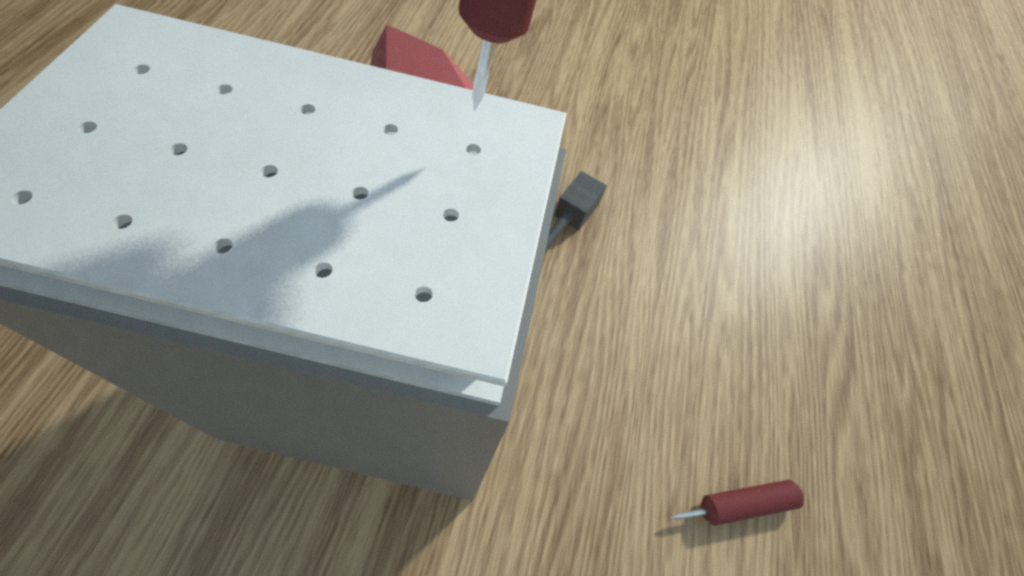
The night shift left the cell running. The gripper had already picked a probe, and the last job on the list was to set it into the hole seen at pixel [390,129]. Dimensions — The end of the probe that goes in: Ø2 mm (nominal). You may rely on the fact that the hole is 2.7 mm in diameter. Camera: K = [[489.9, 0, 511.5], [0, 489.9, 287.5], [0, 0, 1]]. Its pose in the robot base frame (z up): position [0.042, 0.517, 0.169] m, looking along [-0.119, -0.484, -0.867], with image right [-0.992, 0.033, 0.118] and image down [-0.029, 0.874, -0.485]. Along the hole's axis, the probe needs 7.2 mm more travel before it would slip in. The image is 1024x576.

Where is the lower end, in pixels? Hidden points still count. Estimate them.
(474, 110)
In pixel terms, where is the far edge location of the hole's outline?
(390, 124)
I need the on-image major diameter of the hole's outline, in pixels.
15
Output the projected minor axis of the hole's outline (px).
11
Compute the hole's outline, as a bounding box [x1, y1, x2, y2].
[382, 124, 398, 134]
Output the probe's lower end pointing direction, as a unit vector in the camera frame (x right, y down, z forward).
[-0.24, 0.57, 0.79]
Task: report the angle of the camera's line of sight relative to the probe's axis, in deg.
55.6
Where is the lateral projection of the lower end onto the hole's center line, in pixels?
(386, 96)
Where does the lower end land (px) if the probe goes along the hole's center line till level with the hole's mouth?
(472, 142)
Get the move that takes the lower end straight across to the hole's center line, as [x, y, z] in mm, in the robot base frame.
[14.7, -1.9, 0.0]
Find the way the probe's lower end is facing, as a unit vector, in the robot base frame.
[0.13, 0.10, -0.99]
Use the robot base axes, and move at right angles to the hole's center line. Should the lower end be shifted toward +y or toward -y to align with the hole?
-y
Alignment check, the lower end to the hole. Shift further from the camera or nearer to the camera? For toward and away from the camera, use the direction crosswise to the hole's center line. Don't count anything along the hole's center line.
Further
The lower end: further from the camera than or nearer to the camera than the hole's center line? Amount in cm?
0.3 cm nearer
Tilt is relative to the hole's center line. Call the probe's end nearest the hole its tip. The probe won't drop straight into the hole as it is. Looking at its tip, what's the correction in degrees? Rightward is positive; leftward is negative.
+7.7°
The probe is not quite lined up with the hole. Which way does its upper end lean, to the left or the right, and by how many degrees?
To the right, 7.7°
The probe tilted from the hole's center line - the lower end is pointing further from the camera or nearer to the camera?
Nearer
